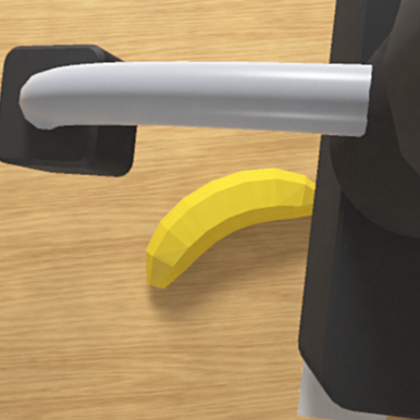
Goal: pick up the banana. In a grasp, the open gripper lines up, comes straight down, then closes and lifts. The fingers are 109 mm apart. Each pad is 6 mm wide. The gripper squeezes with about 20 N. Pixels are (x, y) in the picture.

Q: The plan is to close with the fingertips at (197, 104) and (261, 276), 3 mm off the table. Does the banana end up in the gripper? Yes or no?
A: Yes
